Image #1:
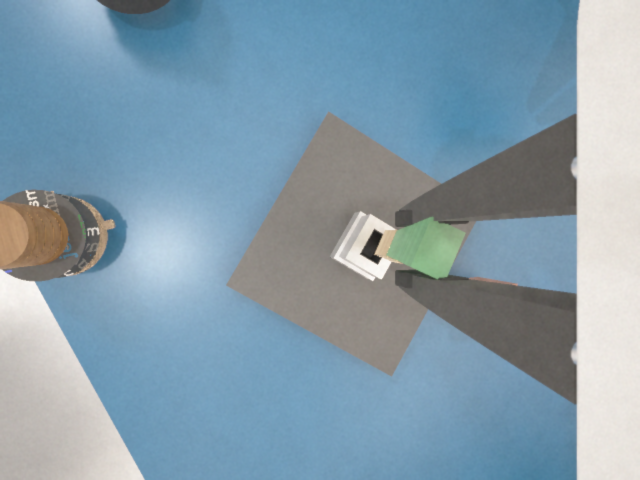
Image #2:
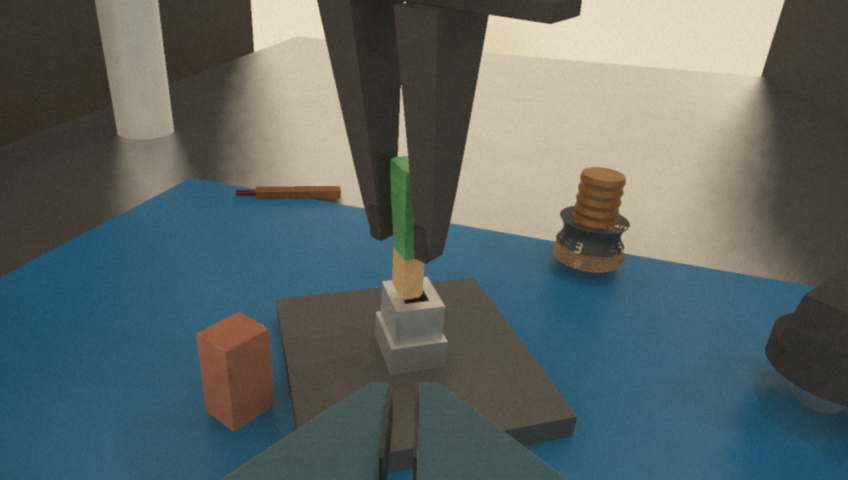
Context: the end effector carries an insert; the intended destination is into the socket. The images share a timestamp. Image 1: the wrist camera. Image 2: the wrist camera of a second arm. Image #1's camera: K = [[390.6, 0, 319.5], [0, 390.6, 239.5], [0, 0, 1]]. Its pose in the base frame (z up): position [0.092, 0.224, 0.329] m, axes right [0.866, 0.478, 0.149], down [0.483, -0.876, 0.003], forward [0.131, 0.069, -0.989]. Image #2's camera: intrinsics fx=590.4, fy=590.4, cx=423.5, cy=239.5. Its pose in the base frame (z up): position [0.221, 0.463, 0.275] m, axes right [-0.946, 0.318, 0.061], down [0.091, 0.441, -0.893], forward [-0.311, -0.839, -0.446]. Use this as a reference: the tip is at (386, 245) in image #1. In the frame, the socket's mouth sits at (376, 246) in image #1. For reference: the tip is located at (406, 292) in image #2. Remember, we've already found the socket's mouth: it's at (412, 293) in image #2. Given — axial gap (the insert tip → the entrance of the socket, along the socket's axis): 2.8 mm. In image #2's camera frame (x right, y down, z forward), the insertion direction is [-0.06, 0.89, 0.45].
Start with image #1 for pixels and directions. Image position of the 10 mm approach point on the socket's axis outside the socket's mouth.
(382, 247)
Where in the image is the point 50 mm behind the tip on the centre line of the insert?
(426, 248)
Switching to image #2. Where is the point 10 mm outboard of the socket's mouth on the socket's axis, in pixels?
(413, 274)
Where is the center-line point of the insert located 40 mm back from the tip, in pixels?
(411, 209)
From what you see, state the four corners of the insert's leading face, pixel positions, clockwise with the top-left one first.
(394, 287), (410, 284), (419, 297), (403, 299)
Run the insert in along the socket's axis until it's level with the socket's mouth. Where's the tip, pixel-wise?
(406, 297)
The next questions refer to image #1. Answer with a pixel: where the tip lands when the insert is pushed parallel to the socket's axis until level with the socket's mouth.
(384, 245)
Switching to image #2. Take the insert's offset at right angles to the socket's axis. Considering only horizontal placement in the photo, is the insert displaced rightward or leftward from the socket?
It's displaced leftward.
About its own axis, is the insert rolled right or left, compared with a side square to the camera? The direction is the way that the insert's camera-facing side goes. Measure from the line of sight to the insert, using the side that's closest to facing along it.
Right
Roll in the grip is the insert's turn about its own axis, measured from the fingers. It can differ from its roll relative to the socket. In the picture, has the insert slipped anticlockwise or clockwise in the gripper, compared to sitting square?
clockwise
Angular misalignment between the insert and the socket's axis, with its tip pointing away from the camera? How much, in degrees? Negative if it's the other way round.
-0.4
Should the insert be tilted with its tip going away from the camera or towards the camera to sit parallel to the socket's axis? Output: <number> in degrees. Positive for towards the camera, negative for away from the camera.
-0.4
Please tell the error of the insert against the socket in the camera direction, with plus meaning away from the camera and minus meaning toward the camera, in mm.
-3.8 mm
